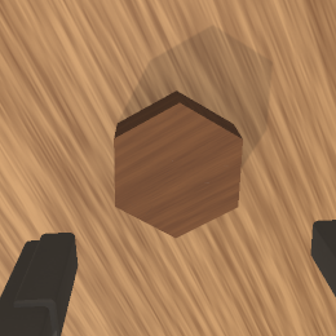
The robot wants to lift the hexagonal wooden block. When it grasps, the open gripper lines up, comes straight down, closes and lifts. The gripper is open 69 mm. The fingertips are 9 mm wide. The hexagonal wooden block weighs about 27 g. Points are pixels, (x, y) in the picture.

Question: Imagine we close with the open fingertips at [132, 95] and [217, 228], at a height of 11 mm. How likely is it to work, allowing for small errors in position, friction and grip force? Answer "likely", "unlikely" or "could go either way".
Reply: likely
